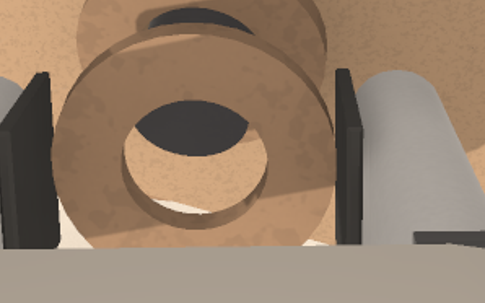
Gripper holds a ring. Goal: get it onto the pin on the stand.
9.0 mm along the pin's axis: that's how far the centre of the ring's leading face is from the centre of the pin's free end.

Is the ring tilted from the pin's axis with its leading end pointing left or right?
left
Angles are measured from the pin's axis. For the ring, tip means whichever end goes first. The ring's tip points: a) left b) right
a
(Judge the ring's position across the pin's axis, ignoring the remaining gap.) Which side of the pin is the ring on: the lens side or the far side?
the lens side
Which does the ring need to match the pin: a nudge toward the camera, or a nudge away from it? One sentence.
It needs a nudge away from the camera.
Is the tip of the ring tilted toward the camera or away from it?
away
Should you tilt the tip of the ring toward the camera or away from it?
toward
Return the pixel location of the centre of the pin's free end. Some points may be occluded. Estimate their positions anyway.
(188, 114)
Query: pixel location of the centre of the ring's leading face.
(196, 151)
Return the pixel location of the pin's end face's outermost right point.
(247, 126)
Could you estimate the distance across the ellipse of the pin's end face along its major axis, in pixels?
121 px
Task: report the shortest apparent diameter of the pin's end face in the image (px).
85 px
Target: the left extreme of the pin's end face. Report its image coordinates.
(129, 103)
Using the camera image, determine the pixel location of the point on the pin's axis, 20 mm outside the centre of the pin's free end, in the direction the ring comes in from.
(165, 227)
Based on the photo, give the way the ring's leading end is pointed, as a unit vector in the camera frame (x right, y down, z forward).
[-0.01, -0.41, 0.91]
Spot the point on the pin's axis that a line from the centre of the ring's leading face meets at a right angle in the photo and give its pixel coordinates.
(178, 162)
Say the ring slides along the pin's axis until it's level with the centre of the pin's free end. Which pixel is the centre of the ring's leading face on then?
(205, 103)
